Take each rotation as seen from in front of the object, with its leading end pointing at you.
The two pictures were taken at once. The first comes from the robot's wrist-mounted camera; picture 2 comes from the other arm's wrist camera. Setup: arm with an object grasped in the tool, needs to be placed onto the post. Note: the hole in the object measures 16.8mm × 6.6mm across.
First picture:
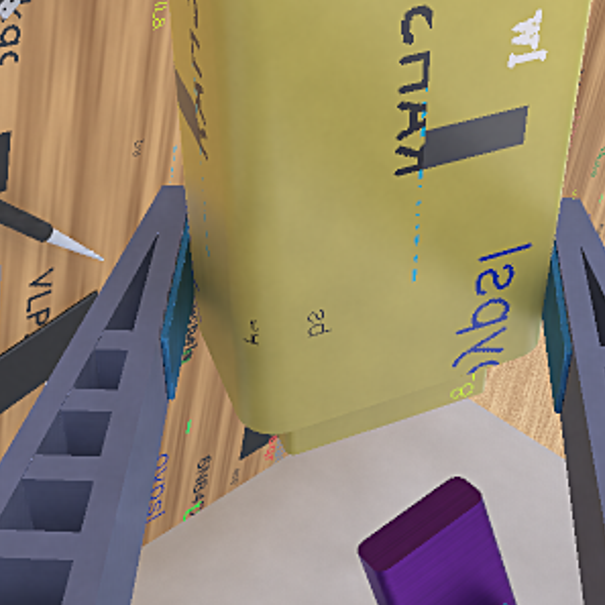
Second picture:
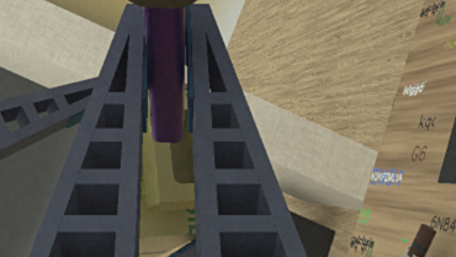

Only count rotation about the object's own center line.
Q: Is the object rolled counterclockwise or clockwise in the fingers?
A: Clockwise
